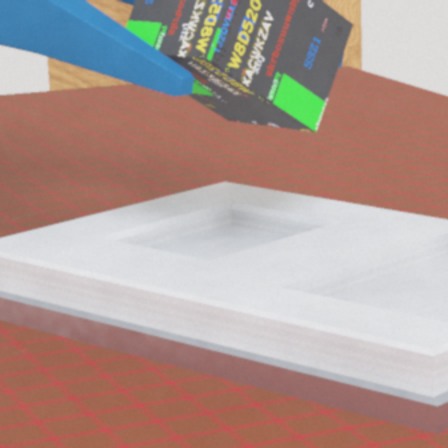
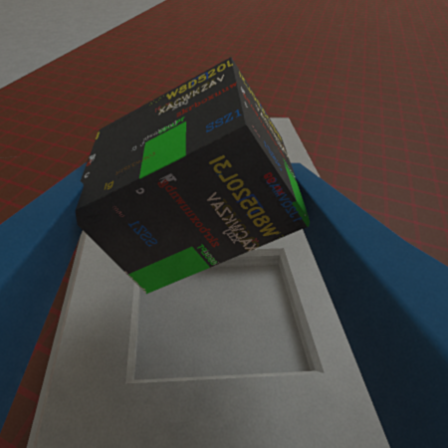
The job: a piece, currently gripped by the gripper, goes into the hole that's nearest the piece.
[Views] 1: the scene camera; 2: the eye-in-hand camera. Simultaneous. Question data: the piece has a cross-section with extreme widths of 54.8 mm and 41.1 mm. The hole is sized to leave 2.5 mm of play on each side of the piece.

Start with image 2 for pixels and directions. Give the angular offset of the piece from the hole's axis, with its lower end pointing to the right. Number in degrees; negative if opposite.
31
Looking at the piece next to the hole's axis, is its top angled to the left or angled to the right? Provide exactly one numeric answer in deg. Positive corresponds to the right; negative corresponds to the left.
-31
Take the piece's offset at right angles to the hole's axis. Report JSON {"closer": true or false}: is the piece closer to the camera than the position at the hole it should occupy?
{"closer": false}
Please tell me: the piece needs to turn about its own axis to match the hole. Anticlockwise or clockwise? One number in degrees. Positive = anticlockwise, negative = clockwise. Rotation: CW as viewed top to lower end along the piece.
3
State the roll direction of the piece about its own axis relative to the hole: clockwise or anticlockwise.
clockwise
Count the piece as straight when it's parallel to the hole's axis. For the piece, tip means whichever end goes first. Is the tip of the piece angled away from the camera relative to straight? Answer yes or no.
yes
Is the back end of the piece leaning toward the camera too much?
Yes
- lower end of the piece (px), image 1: (218, 92)
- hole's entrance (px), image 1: (220, 229)
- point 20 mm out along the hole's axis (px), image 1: (218, 169)
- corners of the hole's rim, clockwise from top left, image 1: (106, 236), (230, 203), (331, 222), (209, 258)
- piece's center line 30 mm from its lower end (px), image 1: (248, 5)
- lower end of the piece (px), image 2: (220, 209)
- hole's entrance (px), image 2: (217, 305)
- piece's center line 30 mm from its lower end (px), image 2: (171, 146)
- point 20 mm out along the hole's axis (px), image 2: (218, 267)
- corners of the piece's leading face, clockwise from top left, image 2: (157, 198), (282, 138), (312, 225), (146, 294)
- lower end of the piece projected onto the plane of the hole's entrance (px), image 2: (217, 301)
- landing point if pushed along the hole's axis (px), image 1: (223, 230)
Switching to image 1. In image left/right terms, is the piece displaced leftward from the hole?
No
